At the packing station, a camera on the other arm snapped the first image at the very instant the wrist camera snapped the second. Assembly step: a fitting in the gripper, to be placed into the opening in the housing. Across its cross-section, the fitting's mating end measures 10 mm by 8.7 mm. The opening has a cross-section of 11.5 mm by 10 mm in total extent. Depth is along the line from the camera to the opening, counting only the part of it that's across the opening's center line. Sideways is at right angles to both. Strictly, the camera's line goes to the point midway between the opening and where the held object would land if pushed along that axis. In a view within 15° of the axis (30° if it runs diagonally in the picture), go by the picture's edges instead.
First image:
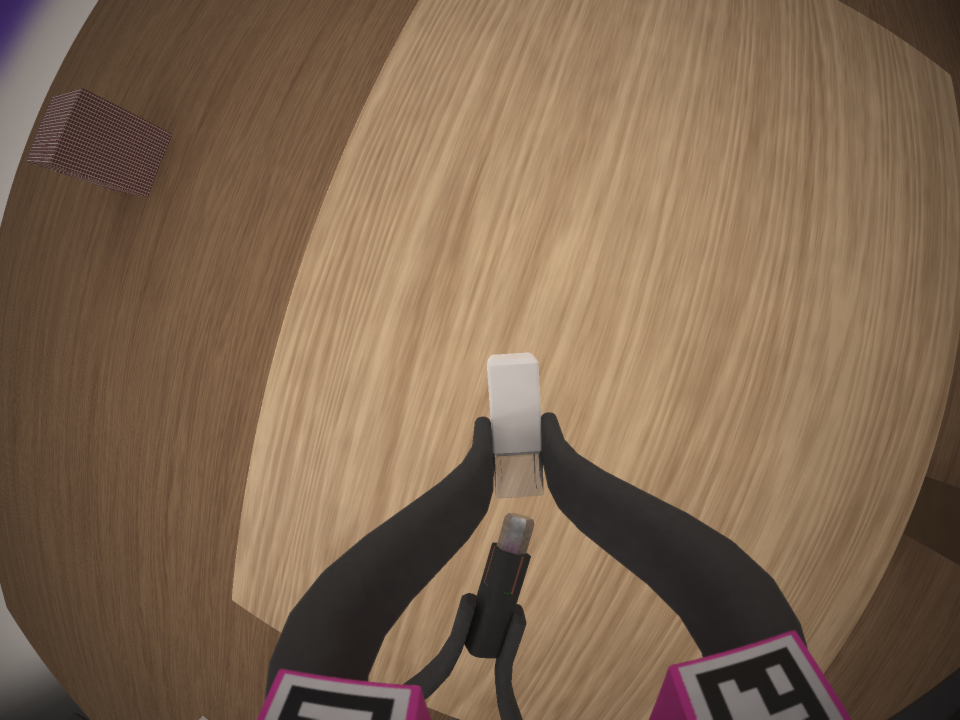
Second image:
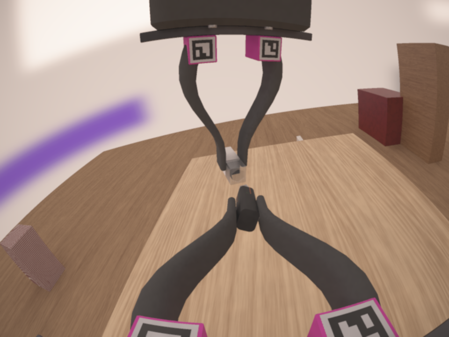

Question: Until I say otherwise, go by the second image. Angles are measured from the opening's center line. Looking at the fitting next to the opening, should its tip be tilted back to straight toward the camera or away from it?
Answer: Its tip should be tilted back toward the camera.
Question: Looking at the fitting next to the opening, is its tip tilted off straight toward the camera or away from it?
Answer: Its tip is tilted off away from the camera.
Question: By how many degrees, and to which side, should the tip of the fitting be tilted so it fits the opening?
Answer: 8° to the left
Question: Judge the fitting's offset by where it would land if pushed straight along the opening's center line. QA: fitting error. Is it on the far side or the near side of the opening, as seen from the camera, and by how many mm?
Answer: Far side, 4.5 mm
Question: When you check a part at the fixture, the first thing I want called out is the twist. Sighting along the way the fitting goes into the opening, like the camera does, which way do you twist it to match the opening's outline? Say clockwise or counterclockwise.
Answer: counterclockwise
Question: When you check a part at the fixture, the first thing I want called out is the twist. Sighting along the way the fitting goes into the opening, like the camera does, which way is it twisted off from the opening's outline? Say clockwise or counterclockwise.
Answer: clockwise
